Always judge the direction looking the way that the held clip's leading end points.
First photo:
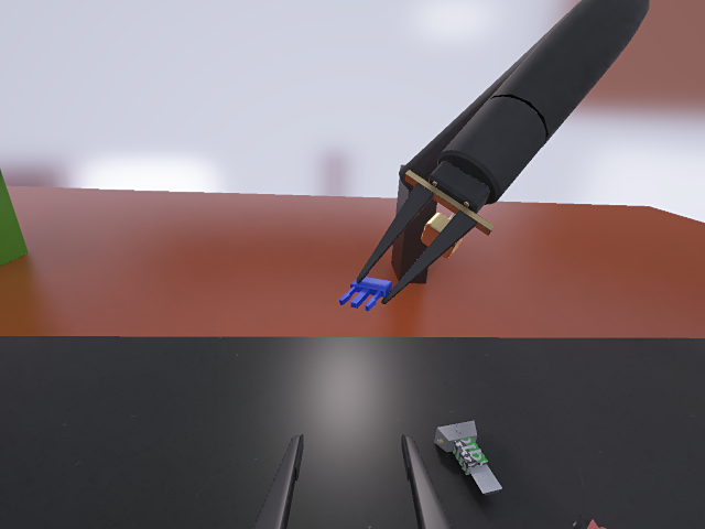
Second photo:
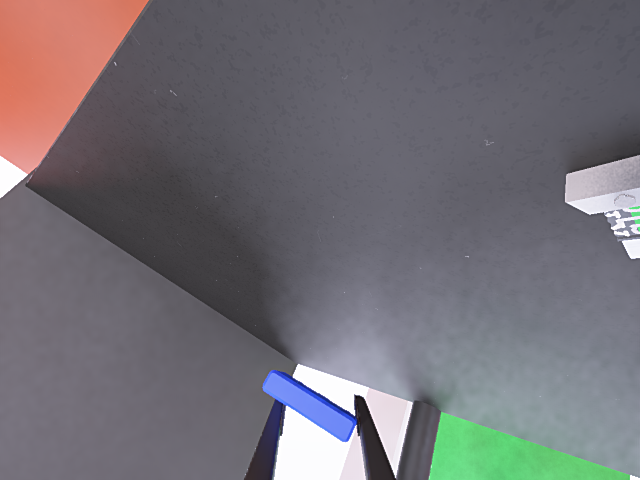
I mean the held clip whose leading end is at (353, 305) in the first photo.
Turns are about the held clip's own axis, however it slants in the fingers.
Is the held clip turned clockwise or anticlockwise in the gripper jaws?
Clockwise
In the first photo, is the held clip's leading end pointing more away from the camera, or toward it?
Toward
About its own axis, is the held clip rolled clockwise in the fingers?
Yes
